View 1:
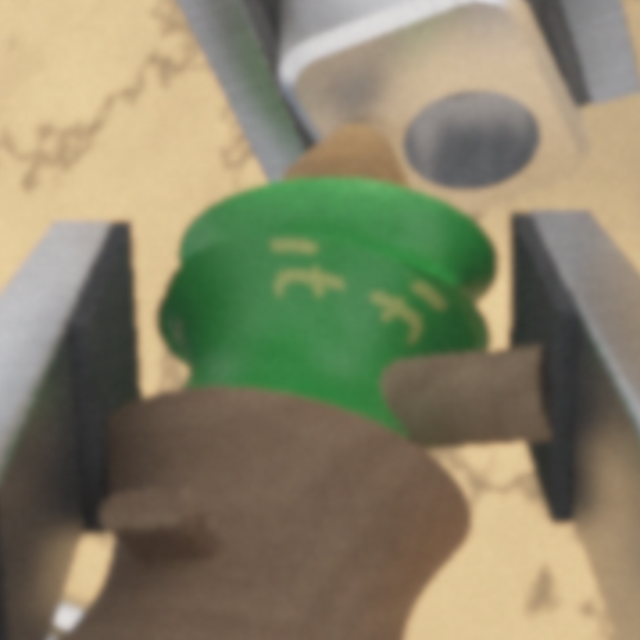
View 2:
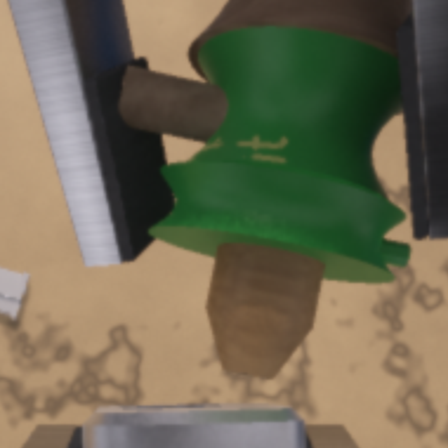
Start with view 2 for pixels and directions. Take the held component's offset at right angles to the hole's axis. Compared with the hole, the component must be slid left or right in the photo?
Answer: Left
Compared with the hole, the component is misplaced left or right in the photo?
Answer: Right
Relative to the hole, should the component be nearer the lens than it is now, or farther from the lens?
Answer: Farther
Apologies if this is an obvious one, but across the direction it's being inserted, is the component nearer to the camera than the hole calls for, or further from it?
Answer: nearer
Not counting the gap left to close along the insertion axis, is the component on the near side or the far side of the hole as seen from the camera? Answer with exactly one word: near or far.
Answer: near
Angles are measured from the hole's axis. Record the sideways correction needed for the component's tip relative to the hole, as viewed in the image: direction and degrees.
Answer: Right, 13°
